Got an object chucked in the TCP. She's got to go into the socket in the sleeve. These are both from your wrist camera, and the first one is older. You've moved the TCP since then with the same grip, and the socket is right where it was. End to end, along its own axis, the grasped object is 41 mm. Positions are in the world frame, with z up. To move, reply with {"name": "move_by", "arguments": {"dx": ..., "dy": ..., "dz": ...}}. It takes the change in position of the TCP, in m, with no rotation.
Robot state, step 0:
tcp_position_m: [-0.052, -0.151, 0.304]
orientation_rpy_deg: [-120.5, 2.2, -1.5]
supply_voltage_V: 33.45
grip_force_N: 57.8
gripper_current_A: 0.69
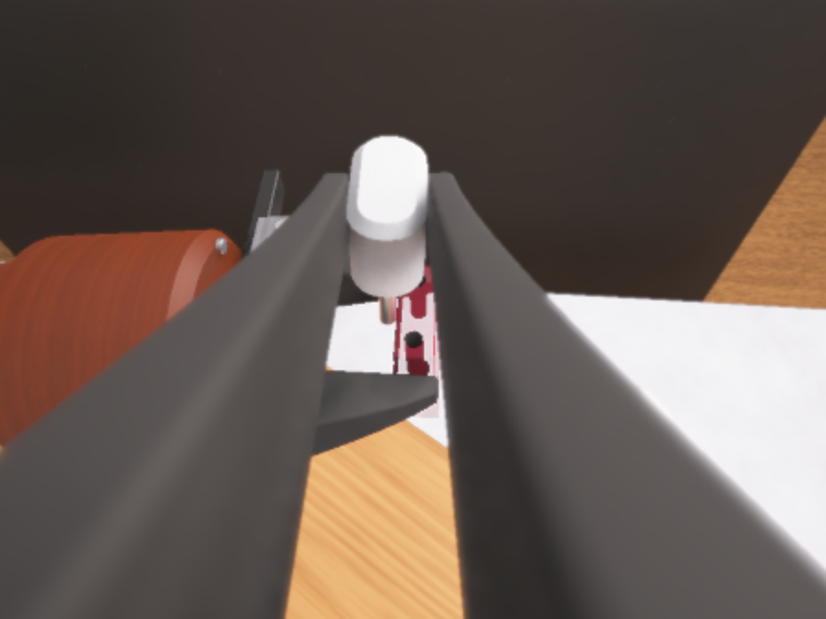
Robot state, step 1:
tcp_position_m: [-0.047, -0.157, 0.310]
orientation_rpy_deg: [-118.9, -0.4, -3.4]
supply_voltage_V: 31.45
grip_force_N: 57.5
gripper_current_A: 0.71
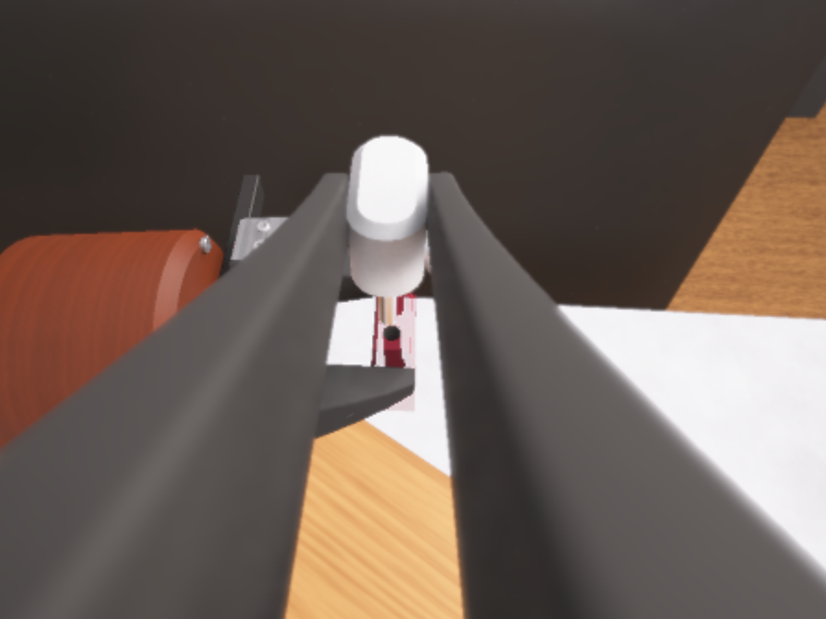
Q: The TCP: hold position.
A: {"name": "move_by", "arguments": {"dx": 0.000, "dy": 0.000, "dz": 0.000}}
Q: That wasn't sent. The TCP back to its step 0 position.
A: {"name": "move_by", "arguments": {"dx": -0.005, "dy": 0.006, "dz": -0.006}}
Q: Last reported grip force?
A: 57.5 N
